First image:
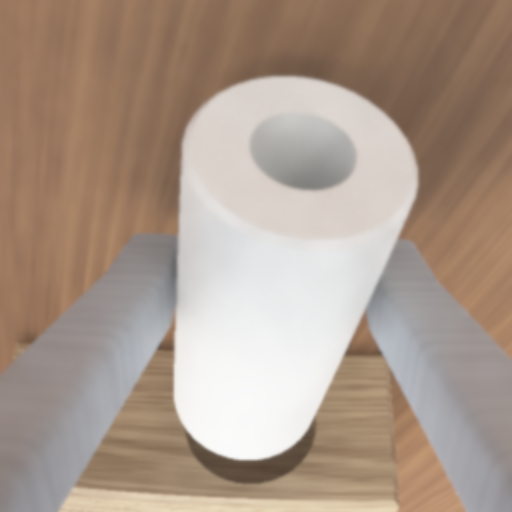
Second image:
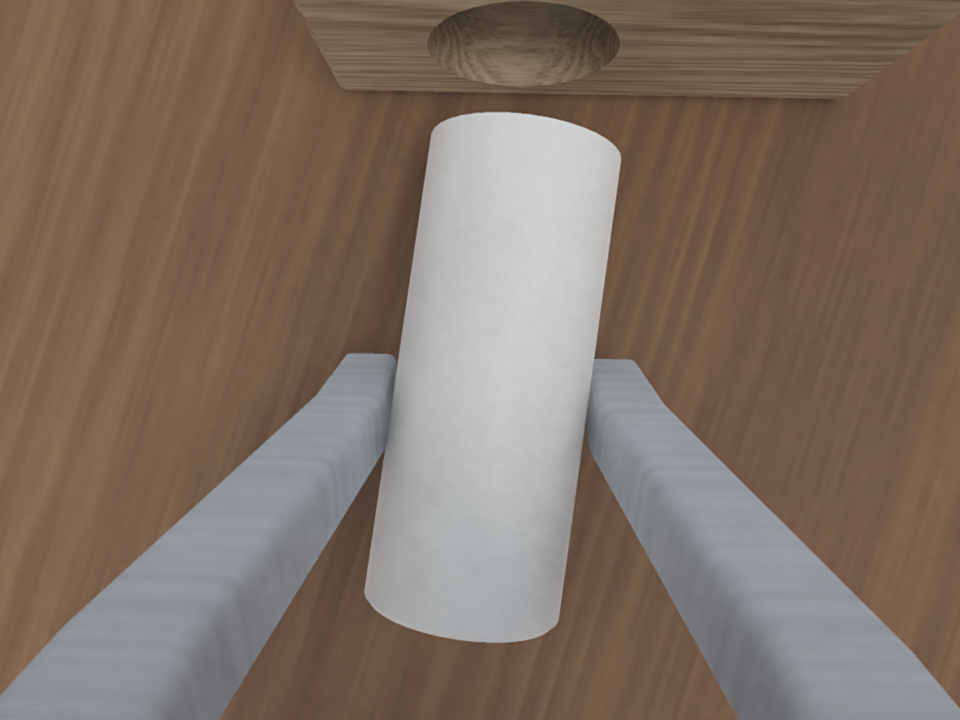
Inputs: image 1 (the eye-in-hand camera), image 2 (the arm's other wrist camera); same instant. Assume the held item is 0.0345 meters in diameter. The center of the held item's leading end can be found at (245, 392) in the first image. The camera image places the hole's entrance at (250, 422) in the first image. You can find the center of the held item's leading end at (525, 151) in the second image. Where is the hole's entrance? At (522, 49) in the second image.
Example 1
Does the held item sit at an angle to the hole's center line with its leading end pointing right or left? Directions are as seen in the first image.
Left

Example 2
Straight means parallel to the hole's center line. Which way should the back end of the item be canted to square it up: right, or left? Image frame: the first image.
It should be canted left.

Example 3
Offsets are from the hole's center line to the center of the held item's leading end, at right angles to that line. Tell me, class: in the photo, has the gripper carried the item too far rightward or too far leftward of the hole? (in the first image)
It has carried it too far leftward.

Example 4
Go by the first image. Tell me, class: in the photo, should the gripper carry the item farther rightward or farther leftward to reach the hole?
It should carry it farther rightward.

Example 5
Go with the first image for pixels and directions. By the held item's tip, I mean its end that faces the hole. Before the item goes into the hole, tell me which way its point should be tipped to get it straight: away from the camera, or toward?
Toward

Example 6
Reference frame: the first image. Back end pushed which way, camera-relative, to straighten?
Away from the camera.

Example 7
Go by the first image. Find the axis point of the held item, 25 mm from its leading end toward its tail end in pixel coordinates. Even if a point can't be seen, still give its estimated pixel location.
(257, 343)

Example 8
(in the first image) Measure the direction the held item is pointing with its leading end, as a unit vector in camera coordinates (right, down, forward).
[-0.12, 0.60, 0.79]

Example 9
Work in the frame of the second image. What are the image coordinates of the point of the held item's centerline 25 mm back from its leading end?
(506, 287)

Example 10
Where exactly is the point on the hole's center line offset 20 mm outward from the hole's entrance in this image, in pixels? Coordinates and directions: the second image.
(520, 159)

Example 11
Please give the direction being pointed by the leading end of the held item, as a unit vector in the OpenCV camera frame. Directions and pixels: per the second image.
[0.14, -0.99, 0.04]

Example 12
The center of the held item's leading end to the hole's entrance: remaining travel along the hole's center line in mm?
18.7 mm

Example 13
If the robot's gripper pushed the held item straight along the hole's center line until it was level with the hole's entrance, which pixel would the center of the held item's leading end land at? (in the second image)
(527, 48)

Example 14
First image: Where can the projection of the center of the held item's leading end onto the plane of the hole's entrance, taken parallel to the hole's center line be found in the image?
(247, 424)

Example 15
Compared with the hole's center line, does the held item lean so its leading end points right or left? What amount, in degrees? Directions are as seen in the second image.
6.6 degrees right

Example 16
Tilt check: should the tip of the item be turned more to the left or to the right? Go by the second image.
left
